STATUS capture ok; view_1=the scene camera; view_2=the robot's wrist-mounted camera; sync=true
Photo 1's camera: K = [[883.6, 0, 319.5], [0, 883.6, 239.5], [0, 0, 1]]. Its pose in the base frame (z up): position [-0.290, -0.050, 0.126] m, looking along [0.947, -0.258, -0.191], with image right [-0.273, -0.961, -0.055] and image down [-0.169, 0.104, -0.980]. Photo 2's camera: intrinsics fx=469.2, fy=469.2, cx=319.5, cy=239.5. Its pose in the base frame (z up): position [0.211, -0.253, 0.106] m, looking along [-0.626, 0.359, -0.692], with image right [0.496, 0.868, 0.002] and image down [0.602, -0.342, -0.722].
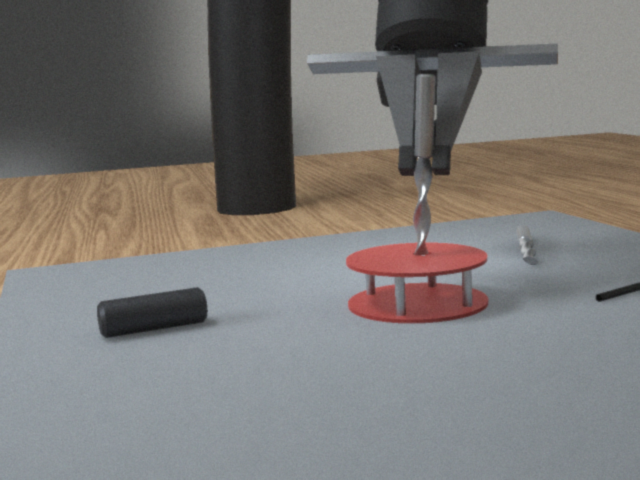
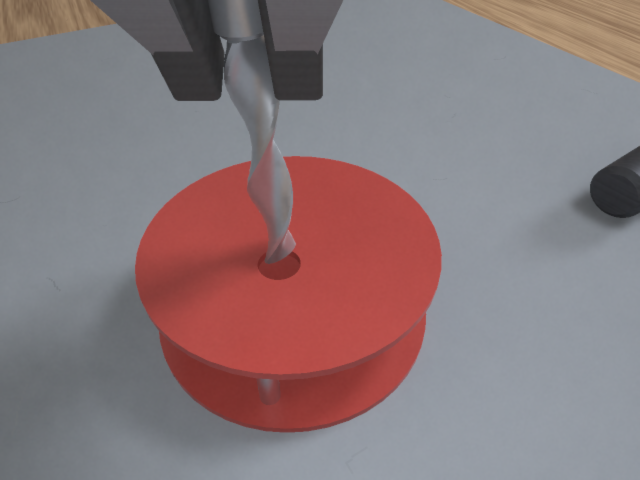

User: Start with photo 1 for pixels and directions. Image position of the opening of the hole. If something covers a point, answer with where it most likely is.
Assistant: (422, 253)
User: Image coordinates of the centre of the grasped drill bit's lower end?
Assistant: (421, 254)
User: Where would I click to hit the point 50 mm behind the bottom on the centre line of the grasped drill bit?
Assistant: (423, 160)
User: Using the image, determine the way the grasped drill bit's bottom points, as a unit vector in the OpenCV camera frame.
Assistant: [0.00, 0.98, 0.20]
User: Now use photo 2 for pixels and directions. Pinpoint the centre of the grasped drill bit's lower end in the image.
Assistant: (280, 252)
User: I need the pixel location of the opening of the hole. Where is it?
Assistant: (279, 263)
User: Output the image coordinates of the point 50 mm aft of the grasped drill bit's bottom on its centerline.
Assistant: (245, 41)
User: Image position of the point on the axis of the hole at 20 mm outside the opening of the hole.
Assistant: (273, 197)
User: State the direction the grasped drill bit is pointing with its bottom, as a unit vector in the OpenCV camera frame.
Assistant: [0.06, 0.72, 0.69]
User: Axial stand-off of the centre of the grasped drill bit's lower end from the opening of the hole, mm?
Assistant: 0.4 mm
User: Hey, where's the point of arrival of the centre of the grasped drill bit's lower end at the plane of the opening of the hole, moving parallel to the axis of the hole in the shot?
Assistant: (280, 253)
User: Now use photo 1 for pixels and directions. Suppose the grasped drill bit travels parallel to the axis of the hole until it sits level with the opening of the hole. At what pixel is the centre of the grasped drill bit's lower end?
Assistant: (421, 254)
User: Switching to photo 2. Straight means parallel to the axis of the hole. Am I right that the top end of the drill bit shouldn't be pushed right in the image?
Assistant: No
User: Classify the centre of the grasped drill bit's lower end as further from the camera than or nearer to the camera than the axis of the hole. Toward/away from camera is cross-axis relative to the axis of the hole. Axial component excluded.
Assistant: further
